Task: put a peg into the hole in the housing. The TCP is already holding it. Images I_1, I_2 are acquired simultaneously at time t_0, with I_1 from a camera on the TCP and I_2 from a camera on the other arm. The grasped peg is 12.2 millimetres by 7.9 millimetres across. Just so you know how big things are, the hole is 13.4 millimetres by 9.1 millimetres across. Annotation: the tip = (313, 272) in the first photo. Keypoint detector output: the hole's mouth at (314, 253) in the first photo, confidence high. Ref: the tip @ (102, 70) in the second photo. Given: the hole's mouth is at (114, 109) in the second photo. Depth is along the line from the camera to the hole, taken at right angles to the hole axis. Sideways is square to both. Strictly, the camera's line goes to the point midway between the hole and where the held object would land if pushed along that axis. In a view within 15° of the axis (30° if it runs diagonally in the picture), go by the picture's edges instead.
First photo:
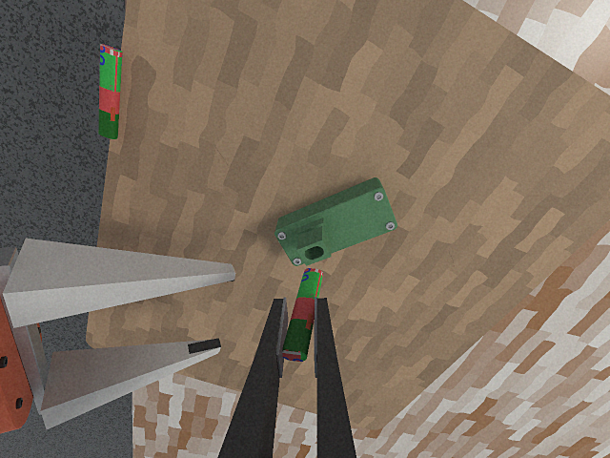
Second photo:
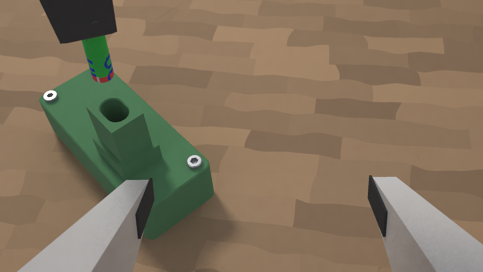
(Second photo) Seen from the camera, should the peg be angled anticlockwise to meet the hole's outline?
Yes
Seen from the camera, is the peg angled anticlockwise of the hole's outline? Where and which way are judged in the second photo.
No
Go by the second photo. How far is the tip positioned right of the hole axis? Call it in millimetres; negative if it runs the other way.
0.5
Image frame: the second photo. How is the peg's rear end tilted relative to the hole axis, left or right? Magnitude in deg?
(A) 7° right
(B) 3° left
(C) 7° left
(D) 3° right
D
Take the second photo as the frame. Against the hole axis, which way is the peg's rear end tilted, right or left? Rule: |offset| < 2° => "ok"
Right
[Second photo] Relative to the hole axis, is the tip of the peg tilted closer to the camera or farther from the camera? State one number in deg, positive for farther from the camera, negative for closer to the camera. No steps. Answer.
8
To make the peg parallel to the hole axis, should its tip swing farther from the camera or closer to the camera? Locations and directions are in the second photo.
Closer
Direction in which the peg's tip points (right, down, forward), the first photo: [0.15, -0.54, 0.83]
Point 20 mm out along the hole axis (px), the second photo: (101, 73)
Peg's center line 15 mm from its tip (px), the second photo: (94, 42)
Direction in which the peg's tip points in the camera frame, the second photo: [-0.05, 0.55, 0.84]
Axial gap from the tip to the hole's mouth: 21.1 mm
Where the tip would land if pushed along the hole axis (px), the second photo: (115, 109)
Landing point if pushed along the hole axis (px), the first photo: (314, 254)
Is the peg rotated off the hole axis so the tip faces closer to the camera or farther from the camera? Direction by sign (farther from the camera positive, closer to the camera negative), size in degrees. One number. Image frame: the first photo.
-4
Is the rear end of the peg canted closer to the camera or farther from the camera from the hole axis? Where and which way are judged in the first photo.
Farther
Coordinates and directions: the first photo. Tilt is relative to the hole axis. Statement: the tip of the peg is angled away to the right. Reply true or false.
true
